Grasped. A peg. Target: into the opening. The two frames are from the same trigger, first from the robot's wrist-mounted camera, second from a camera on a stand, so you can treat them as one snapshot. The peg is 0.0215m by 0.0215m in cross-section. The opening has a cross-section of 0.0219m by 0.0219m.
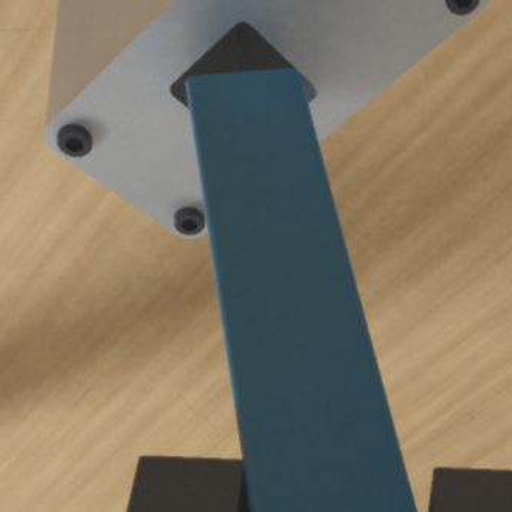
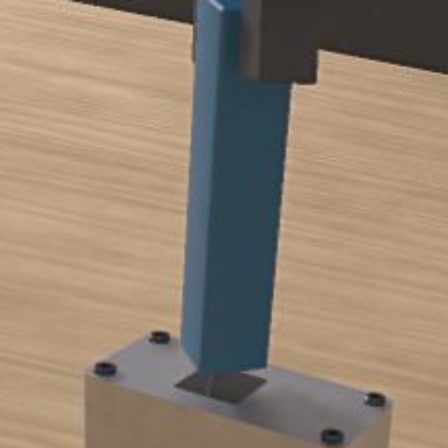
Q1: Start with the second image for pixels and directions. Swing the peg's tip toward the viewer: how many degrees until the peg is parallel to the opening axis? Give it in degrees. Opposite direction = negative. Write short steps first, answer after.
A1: Tip at (223, 356)
50 mm back along its center line: (234, 204)
If it were straight, that would be at (231, 200)
The difference has a component of 3.6 px toward the viewer
At about 1.09 px/mm, that's 3.6 / 1.09 = 3.3 mm
Its rear end leans asin(3.3 / 50) = 4° that way, so its tip points away from the viewer
=> 4

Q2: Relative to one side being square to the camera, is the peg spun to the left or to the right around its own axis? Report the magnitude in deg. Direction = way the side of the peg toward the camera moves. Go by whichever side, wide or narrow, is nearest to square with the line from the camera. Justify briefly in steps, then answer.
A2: Across its tip, its midline runs from (191, 359) to (254, 353)
Square to the camera, that would run from (189, 353) to (256, 359)
So it's rolled about 21° to the right
=> Right, 21°
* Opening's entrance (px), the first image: (244, 91)
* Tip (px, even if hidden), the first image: (247, 119)
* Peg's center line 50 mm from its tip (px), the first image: (285, 304)
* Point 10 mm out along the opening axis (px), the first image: (247, 121)
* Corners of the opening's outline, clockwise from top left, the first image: (165, 90), (242, 17), (321, 92), (246, 155)
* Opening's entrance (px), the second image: (221, 383)
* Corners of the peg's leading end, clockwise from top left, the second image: (181, 343), (243, 338), (266, 368), (201, 375)
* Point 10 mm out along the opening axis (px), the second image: (223, 354)
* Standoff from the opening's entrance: 9.2 mm
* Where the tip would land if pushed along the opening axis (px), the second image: (221, 383)
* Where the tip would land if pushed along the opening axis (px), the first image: (244, 91)

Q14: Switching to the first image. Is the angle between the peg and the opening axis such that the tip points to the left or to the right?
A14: Left

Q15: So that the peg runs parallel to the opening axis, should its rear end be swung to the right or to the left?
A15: Left
